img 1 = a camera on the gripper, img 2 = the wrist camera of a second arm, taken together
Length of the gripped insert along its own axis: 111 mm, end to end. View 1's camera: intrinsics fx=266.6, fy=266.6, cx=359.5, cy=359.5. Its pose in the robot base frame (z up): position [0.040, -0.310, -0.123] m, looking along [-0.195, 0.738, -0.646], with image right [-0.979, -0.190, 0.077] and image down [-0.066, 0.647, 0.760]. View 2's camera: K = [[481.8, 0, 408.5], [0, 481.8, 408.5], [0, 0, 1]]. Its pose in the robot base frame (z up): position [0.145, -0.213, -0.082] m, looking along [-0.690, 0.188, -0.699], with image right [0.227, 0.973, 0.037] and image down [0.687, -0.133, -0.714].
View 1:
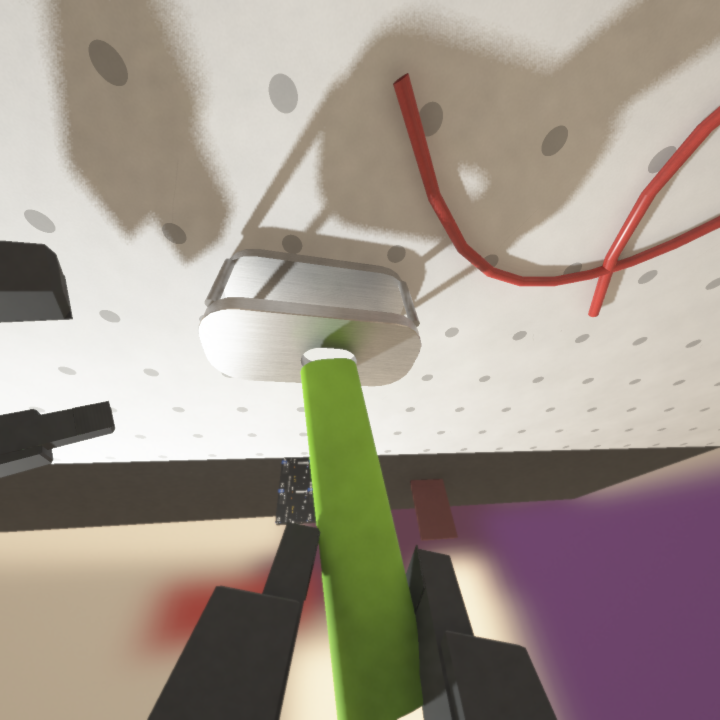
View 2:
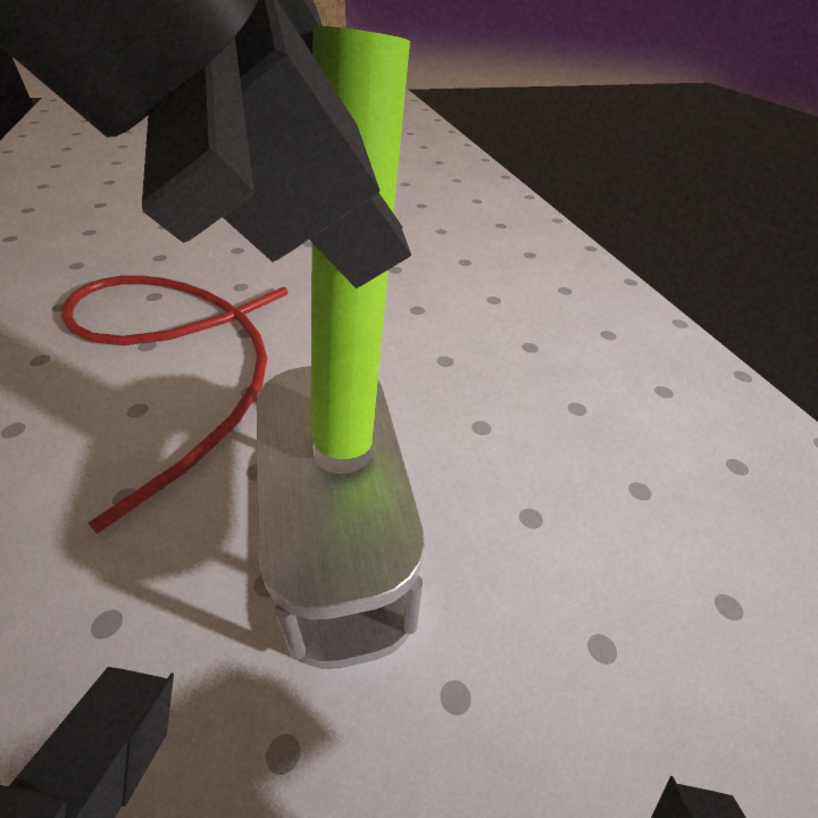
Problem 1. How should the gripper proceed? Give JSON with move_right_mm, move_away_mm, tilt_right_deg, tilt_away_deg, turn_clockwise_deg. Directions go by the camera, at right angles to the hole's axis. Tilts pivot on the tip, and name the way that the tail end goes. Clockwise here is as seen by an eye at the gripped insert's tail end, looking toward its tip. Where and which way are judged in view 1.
{"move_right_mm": 0.0, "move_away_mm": 0.0, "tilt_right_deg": -8, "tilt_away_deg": -8, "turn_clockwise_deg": 1}
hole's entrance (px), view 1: (329, 362)
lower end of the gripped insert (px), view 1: (329, 369)
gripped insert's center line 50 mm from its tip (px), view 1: (347, 475)
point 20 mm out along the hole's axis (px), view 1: (329, 395)
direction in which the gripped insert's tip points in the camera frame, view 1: [-0.21, -0.83, 0.51]
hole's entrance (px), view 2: (341, 442)
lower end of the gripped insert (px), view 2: (341, 433)
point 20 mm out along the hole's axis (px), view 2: (338, 401)
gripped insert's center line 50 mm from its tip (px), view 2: (347, 296)
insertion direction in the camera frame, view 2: [-0.04, 0.71, 0.70]
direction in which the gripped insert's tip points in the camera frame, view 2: [-0.12, 0.82, 0.56]
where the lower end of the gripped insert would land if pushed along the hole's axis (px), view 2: (341, 442)
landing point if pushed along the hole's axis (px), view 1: (328, 362)
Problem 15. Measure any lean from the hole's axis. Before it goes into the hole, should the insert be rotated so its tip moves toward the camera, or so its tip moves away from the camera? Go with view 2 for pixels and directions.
It should be rotated so its tip moves away from the camera.
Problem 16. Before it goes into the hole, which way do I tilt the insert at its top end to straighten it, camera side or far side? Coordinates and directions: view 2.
Camera side
